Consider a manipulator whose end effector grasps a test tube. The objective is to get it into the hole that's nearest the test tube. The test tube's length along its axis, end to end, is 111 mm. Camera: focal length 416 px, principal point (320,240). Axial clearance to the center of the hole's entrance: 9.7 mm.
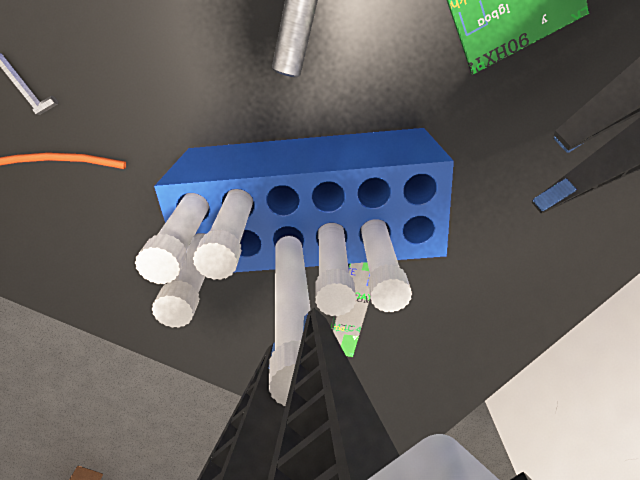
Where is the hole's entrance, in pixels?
(288,240)
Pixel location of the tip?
(288,247)
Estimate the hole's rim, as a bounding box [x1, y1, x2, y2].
[272, 226, 303, 253]
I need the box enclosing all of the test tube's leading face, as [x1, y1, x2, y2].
[276, 236, 300, 258]
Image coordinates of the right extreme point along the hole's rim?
(303,242)
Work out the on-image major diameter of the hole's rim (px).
31 px
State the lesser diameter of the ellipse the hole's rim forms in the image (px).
27 px
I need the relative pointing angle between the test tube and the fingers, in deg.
8 degrees
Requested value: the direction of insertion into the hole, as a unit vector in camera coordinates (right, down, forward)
[-0.01, -0.49, 0.87]
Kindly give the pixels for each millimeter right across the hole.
1.7
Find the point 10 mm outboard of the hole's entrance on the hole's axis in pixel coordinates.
(287,248)
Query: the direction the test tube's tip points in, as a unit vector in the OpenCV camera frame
[-0.10, -0.41, 0.91]
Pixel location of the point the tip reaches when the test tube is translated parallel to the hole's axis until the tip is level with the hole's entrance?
(289,239)
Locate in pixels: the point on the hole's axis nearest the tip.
(287,248)
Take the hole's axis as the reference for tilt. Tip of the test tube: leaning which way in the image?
Left
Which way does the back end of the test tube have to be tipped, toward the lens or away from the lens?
Away from the lens
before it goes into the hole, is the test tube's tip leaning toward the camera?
no
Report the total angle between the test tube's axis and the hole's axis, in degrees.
7 degrees
